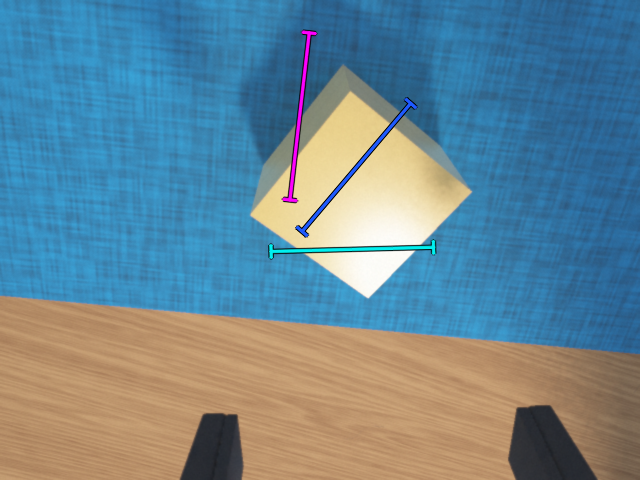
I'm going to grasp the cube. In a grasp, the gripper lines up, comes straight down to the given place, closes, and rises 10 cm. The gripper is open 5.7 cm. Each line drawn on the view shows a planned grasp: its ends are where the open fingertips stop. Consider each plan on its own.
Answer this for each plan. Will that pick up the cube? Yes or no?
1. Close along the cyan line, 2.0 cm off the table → No
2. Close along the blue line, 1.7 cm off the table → Yes
